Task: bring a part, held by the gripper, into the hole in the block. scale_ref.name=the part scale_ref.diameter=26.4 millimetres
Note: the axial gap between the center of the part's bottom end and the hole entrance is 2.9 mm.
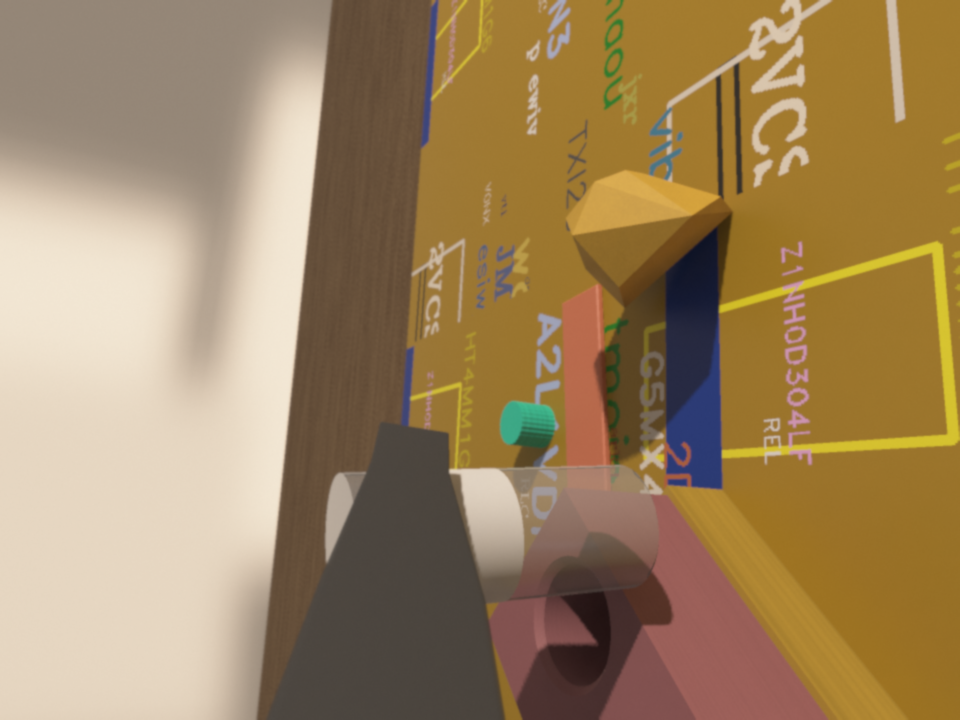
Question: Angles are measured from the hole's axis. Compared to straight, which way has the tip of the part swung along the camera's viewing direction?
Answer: Toward the camera
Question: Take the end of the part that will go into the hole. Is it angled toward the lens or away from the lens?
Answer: Toward the lens
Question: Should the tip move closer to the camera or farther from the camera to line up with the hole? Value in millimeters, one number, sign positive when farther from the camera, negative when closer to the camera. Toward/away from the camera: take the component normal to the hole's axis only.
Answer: +26.5
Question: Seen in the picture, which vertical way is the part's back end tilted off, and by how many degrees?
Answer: Down, 5°
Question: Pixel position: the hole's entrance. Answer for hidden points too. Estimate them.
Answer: (569, 623)
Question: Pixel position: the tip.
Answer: (625, 525)
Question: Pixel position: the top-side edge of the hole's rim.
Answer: (567, 563)
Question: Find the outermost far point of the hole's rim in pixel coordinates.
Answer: (537, 620)
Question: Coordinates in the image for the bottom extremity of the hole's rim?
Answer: (571, 686)
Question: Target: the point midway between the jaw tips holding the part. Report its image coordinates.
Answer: (397, 524)
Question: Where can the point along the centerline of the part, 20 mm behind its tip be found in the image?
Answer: (545, 530)
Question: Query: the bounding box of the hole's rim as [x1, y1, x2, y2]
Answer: [537, 564, 605, 687]
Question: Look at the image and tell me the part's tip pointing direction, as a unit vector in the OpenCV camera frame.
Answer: [0.92, 0.03, 0.39]
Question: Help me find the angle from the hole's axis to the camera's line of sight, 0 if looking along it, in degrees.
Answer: 55
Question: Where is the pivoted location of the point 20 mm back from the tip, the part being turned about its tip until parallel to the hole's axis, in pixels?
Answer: (549, 521)
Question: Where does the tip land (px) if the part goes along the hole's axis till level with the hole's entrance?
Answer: (635, 525)
